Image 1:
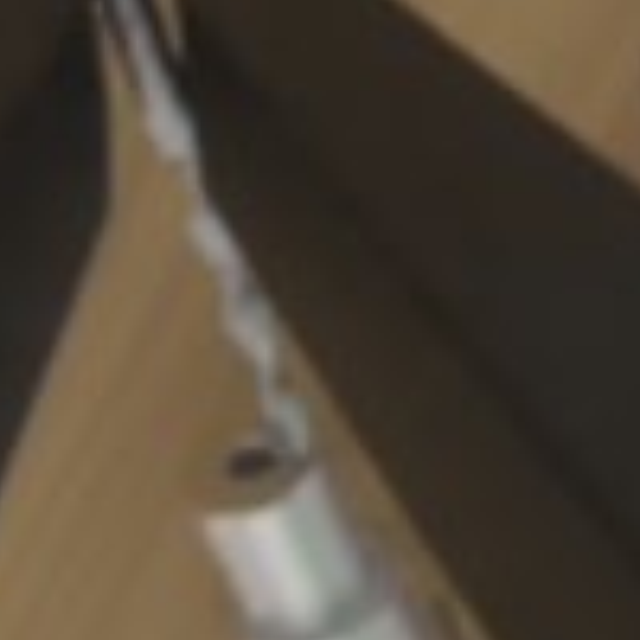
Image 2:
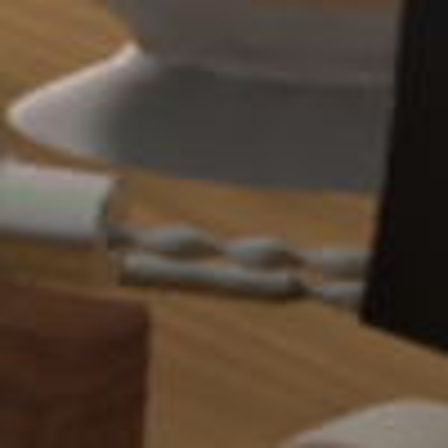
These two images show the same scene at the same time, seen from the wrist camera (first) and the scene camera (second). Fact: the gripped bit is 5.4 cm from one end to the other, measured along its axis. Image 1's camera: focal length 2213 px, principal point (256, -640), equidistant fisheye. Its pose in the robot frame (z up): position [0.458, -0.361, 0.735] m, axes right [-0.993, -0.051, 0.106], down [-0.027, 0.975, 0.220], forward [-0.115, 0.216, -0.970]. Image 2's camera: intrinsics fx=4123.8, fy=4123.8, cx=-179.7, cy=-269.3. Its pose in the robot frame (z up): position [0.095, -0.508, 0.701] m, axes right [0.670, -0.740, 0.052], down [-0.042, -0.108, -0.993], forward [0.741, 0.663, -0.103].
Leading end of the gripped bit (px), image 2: (115, 235)
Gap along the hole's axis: 1 mm
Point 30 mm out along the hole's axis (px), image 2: (391, 272)
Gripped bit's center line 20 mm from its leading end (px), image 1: (219, 249)

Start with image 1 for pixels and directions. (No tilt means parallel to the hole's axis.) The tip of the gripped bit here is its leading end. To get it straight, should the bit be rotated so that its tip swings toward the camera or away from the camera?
Toward the camera

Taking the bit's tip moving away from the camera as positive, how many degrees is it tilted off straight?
2°
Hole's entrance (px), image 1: (249, 459)
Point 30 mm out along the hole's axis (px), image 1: (115, 163)
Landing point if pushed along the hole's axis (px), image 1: (296, 451)

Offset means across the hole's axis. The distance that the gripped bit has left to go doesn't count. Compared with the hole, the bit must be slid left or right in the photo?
Left

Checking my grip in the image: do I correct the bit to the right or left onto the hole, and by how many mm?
Left, 4 mm
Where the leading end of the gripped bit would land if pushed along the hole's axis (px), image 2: (105, 234)
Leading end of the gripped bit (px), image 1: (292, 441)
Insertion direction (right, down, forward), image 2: [-0.93, -0.09, 0.35]

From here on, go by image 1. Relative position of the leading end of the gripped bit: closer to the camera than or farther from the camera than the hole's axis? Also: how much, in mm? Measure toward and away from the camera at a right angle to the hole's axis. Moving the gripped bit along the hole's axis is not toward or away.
1 mm closer

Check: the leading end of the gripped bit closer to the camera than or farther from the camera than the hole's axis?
Closer
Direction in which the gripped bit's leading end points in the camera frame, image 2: [-0.92, -0.07, 0.39]

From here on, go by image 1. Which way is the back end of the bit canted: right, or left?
It's canted right.
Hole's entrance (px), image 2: (114, 235)

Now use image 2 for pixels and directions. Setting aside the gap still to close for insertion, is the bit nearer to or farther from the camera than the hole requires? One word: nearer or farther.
nearer

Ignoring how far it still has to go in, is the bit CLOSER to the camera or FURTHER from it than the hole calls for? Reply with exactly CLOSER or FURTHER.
CLOSER
